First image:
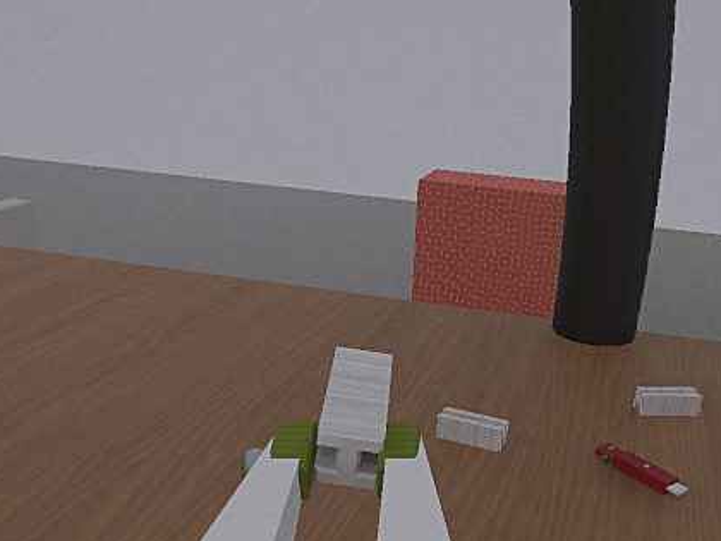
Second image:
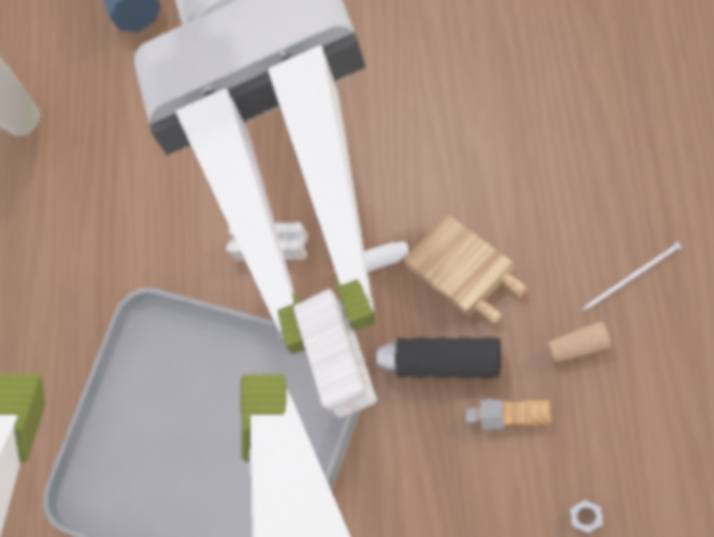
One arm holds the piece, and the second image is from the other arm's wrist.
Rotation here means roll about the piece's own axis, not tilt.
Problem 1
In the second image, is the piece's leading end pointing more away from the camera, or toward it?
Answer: toward
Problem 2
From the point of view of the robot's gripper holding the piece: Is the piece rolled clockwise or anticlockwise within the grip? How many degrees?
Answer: clockwise, 10°
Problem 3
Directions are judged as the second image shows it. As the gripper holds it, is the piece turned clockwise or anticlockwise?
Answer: anticlockwise
